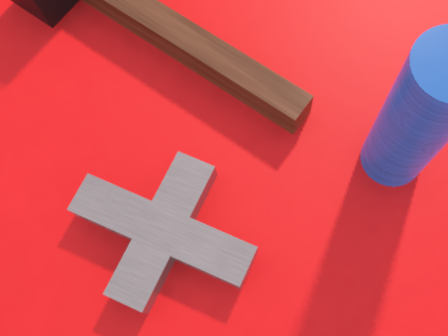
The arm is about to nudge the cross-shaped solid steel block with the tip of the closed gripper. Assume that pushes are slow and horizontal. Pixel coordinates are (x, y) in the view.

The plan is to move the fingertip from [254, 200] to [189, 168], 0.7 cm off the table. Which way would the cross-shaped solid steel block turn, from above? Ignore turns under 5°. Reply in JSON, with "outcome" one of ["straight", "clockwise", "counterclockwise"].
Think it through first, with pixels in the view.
In the view, it goes mostly left.
The center of mass is at [163, 230].
The push's line passes above the center of mass.
Pushing left, above the center of mass, turns it counterclockwise.
Answer: {"outcome": "counterclockwise"}
